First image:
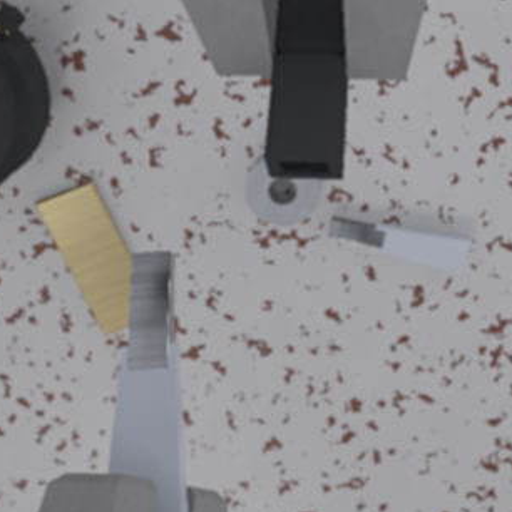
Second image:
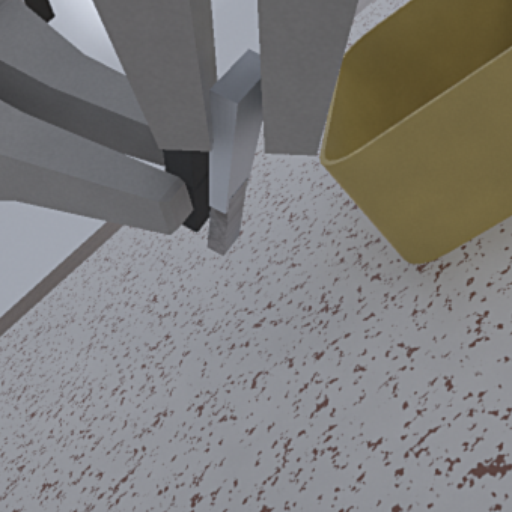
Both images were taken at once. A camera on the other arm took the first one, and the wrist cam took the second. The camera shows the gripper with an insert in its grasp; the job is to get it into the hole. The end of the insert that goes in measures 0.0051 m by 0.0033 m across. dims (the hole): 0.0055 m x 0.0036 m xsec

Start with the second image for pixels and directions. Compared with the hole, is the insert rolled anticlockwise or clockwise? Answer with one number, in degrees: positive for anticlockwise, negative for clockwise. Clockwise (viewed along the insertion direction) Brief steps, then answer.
Across its tip, its midline runs from [214, 237] to [231, 246]
Matched to the hole, that would run from [214, 237] to [231, 246]
So it's rolled about 0°
Final answer: 0
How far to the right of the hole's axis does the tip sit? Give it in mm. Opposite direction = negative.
+4.8
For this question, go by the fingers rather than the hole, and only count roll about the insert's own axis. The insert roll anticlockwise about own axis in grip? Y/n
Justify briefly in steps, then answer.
Across its tip, its midline runs from [214, 237] to [231, 246]
Square in the fingers, that would run from [213, 240] to [233, 242]
So it's rolled about 26° clockwise
Final answer: No
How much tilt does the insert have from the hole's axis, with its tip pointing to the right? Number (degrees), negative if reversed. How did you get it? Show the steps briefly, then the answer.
Tip at [223, 241]
30 mm back along its center line: [238, 113]
If it were straight, that would be at [218, 121]
The difference has a component of 20.8 px to the right
At about 7.33 px/mm, that's 20.8 / 7.33 = 2.8 mm
Its back end leans asin(2.8 / 30) = 5° that way, so its tip points to the left
Final answer: -5
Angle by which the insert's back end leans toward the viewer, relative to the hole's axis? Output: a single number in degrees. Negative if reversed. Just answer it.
-3
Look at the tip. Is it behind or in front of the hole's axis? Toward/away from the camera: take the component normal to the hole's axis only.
In front
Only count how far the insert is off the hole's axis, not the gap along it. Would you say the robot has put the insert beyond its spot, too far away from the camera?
No
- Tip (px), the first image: [153, 254]
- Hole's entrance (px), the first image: [304, 168]
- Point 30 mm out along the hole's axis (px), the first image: [284, 444]
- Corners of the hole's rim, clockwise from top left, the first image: [279, 162], [327, 163], [329, 174], [282, 173]
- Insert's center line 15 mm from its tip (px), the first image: [150, 370]
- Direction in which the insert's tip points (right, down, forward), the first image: [-0.07, -0.92, 0.39]
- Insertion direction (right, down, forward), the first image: [0.02, -0.90, 0.43]
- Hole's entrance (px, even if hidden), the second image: [188, 123]
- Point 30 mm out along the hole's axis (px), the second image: [178, 1]
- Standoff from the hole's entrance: 4.6 mm
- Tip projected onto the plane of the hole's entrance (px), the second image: [223, 256]
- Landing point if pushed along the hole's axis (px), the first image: [158, 221]
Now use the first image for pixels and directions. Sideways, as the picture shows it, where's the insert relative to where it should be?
Too far left
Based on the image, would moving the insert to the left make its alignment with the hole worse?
Yes
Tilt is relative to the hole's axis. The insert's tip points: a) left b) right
a
